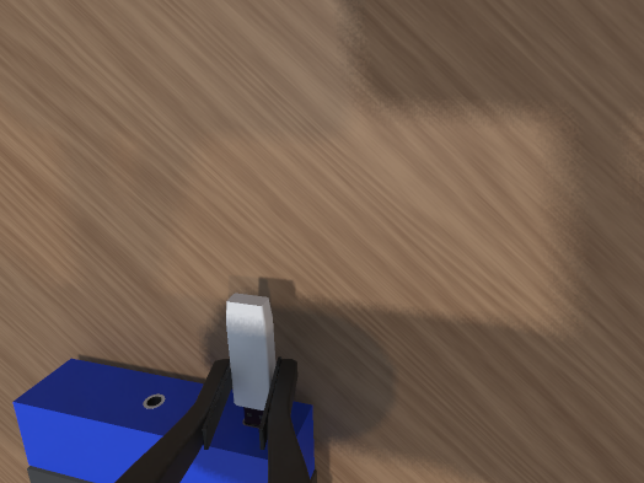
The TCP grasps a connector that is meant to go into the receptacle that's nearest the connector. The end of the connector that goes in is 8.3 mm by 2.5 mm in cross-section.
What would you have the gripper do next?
It's lined up and straight, so guide it straight in.
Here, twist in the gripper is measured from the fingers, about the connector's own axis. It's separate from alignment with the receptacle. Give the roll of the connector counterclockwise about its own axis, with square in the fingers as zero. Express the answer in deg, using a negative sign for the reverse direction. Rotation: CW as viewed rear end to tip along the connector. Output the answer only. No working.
-14.6
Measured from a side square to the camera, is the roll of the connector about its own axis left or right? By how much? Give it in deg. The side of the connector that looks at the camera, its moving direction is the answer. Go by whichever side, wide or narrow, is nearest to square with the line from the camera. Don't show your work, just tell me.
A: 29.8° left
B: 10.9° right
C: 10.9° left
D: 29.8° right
A
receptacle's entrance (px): (258, 423)
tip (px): (258, 422)
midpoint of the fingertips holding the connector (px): (257, 365)
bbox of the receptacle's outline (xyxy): [244, 417, 272, 428]
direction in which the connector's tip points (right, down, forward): [0.00, 0.96, 0.29]
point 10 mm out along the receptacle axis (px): (255, 394)
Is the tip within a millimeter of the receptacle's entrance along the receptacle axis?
yes
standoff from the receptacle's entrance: 0.2 mm
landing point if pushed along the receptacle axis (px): (258, 422)
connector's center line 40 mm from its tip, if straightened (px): (248, 300)
